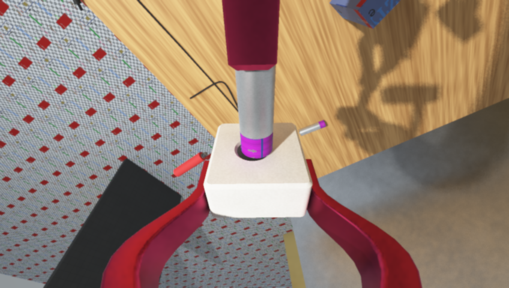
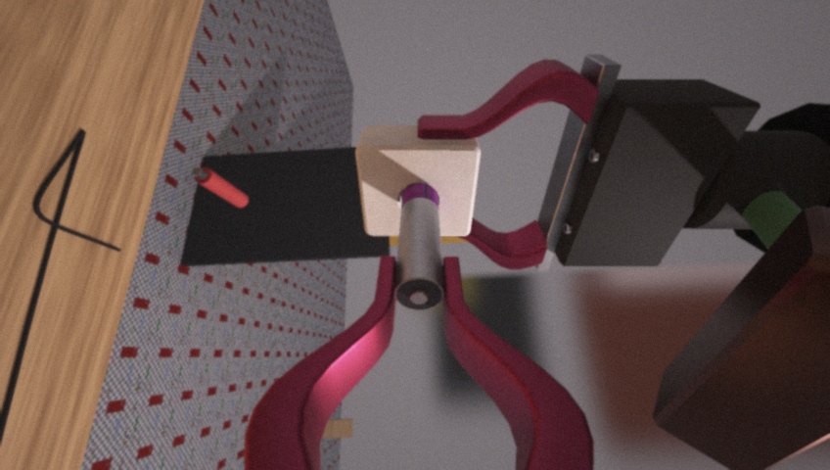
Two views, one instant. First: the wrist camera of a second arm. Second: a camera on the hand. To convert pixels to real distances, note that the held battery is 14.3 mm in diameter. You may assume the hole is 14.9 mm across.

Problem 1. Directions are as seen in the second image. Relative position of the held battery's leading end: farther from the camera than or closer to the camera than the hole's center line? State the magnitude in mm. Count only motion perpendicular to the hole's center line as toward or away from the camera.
2 mm closer
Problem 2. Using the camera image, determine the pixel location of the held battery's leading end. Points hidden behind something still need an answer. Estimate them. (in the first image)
(256, 148)
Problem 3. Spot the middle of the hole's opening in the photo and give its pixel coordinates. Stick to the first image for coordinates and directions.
(252, 148)
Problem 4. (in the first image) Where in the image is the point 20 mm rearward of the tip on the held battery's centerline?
(256, 109)
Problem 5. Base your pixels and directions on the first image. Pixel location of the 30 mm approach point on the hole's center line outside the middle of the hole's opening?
(250, 86)
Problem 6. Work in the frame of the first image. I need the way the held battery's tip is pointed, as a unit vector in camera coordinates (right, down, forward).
[0.02, 0.79, 0.61]
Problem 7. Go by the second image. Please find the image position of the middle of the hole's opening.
(418, 201)
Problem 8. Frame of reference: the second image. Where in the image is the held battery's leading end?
(420, 198)
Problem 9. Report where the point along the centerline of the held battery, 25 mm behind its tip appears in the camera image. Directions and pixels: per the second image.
(419, 238)
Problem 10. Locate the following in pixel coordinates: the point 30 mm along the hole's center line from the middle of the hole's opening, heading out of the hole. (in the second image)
(417, 251)
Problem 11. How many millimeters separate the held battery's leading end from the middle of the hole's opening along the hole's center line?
1 mm
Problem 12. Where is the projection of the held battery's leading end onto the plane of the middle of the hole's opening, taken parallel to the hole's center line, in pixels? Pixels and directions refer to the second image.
(420, 197)
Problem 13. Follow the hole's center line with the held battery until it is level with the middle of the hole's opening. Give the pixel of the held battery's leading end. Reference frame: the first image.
(256, 149)
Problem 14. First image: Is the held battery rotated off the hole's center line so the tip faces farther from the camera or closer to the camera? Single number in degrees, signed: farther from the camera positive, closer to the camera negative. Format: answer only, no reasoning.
0.0
